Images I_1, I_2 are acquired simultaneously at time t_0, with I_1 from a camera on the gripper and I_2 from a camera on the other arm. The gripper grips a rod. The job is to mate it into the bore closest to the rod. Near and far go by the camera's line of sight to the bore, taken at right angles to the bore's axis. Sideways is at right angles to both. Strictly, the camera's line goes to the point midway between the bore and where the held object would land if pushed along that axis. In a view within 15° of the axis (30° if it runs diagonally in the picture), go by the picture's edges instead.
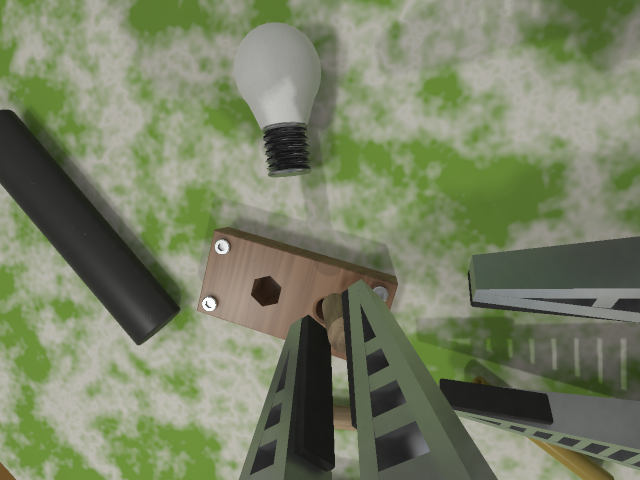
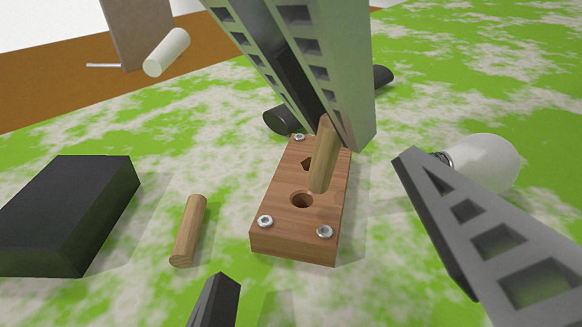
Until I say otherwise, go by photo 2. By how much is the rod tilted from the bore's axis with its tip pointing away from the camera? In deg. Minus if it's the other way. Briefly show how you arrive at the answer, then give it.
Tip at (317, 185)
30 mm back along its center line: (331, 131)
If it were straight, that would be at (320, 121)
The difference has a component of 8.2 px closer to the camera
At about 1.5 px/mm, that's 8.2 / 1.5 = 5.5 mm
Its rear end leans asin(5.5 / 30) = 11° that way, so its tip points farther from the camera
Answer: 11
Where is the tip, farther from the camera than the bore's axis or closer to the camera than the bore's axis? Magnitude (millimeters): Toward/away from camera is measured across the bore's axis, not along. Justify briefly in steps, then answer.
Photo 2: tip at (317, 185), bore at (302, 198)
Photo 1: tip at (335, 306), bore at (327, 310)
Let g be the gap along the axis, d the offset away from photo 2's camera, and s the offset to the right in photo 2
s ≈ 6.2 mm
In photo 2 it looks 5.6 mm out along the axis: 0.72 g + 0.7 d - 0.02 s = 5.6
In photo 1 it looks 2.0 mm across the axis (right is positive): -0.96 d - 0.29 s = 2.0
Solving: g = 11.8 mm, d = -4.0 mm
Answer: 4.0 mm closer
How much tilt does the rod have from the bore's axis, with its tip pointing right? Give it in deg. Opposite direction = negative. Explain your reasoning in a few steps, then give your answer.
Tip at (317, 185)
30 mm back along its center line: (331, 131)
If it were straight, that would be at (320, 121)
The difference has a component of 11.0 px right
At about 2.9 px/mm, that's 11.0 / 2.9 = 3.8 mm
Its rear end leans asin(3.8 / 30) = 7° that way, so its tip points left
Answer: -7
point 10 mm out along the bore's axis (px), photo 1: (323, 319)
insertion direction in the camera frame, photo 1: [0.16, -0.12, 0.98]
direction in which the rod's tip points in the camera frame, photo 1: [-0.04, -0.01, 1.00]
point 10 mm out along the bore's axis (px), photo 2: (302, 181)
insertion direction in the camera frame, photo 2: [0.02, 0.79, 0.61]
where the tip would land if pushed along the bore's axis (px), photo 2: (316, 205)
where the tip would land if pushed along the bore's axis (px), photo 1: (338, 296)
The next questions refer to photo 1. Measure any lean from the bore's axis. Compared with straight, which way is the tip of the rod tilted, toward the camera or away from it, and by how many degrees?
Away from the camera, 10°
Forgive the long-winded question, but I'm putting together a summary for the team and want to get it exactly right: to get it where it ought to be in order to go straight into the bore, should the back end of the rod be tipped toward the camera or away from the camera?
Away
